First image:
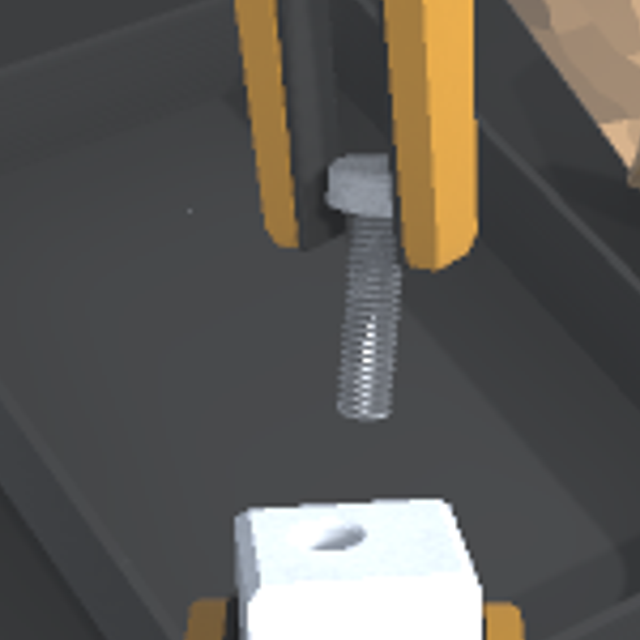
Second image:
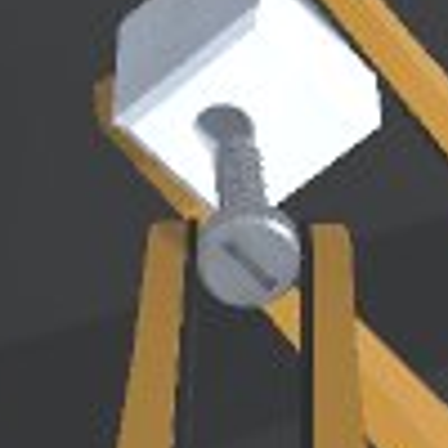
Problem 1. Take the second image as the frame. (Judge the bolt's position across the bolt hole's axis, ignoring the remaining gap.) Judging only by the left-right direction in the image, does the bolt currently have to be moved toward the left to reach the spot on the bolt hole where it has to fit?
Yes

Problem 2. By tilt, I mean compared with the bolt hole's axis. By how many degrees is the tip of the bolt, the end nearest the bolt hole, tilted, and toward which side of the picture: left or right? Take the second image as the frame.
2.6° to the left

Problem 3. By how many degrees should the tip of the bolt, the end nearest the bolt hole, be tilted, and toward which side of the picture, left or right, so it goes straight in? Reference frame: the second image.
2.6° to the right

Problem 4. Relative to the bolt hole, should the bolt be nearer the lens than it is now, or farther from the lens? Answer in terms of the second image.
Farther

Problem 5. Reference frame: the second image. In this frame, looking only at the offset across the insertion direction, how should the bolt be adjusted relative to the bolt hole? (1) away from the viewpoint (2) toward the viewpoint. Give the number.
1

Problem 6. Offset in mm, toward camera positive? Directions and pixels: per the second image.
3.9 mm

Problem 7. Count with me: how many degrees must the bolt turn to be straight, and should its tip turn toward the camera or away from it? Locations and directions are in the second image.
5.5 degrees, toward the camera.

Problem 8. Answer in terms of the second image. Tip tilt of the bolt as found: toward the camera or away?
As found, the tip is tilted 5.5° away from the camera.
